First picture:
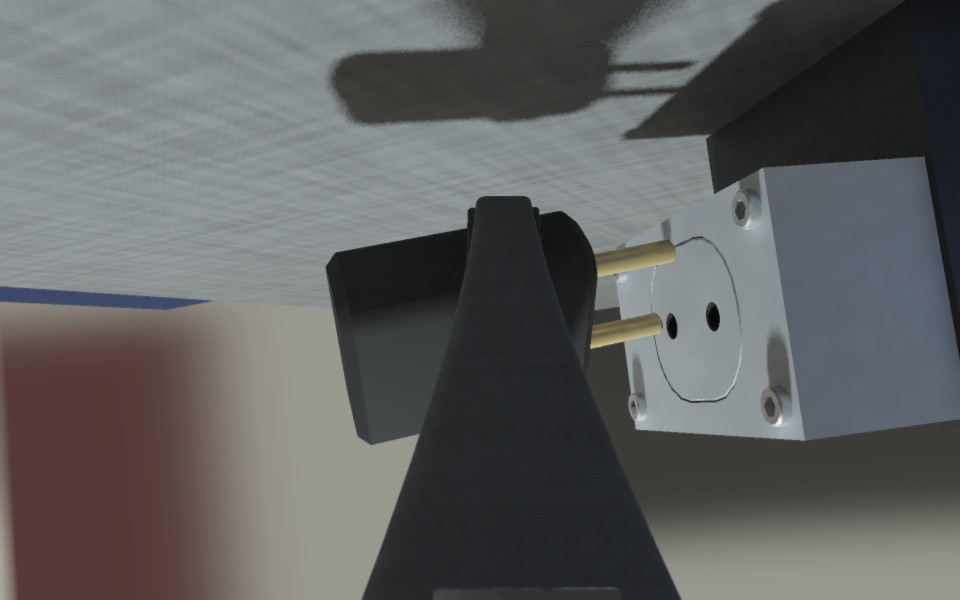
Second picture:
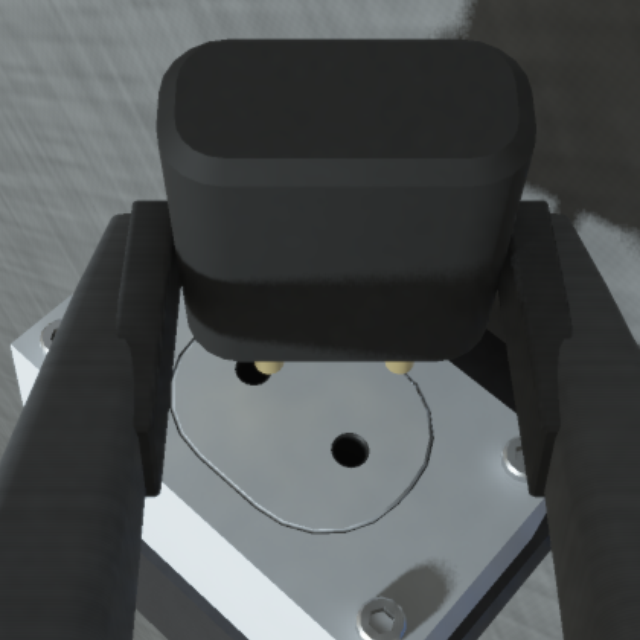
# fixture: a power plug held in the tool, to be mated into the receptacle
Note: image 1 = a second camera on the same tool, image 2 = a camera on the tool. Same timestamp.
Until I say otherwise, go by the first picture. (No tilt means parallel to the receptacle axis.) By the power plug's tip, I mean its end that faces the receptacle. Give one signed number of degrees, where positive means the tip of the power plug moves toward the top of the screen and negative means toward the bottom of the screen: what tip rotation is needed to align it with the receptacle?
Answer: -6
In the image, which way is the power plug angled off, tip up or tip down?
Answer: Tip up
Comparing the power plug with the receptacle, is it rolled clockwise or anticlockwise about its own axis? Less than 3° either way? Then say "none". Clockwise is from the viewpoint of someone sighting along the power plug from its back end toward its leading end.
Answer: Anticlockwise
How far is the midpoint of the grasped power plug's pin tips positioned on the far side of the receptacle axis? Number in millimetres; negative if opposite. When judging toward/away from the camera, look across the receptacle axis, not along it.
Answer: +0.9
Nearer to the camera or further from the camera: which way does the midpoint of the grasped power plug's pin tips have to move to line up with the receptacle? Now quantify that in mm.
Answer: 0.9 mm nearer
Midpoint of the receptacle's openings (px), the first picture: x=691, y=321
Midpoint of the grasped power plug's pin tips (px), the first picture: x=665, y=287
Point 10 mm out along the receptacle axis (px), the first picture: x=643, y=326
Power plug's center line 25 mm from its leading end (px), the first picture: x=545, y=312
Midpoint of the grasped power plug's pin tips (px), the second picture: x=334, y=362
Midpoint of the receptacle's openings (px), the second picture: x=301, y=408
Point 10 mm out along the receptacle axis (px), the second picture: x=306, y=376
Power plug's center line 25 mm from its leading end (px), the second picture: x=338, y=279
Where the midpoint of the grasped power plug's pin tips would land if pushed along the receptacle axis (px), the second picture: x=331, y=376
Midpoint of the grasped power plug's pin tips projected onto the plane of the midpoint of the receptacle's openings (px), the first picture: x=685, y=285
